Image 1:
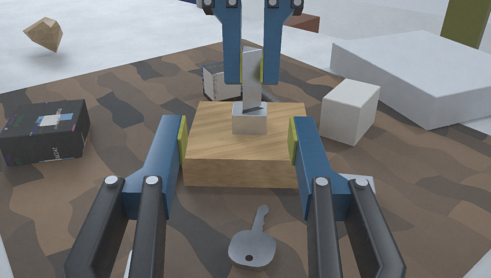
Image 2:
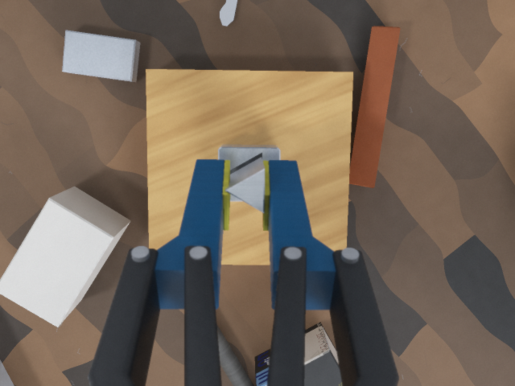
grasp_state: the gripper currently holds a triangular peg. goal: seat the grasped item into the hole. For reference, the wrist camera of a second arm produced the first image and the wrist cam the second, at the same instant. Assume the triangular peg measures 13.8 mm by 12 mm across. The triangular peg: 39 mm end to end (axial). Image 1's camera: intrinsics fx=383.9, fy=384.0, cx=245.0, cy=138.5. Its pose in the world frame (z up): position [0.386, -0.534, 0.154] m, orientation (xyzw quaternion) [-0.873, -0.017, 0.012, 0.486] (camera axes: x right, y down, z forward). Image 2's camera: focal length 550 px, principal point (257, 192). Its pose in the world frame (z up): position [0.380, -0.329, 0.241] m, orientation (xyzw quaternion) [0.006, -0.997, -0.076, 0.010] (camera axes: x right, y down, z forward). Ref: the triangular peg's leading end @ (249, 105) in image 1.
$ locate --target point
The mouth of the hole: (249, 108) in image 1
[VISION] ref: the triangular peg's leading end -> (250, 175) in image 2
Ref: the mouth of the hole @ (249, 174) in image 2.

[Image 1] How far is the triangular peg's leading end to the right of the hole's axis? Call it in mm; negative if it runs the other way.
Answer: -1

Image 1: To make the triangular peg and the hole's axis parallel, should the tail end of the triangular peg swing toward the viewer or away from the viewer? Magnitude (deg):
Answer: toward, 0.1°

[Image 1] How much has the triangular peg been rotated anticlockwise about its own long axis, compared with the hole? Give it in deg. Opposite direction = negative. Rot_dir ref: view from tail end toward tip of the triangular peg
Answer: 0.0
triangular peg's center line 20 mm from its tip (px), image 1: (249, 77)
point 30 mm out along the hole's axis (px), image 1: (250, 65)
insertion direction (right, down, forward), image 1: [0.00, 0.85, 0.53]
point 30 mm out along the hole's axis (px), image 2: (249, 185)
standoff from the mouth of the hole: 2 mm
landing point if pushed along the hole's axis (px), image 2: (250, 174)
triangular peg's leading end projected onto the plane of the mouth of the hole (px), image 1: (249, 108)
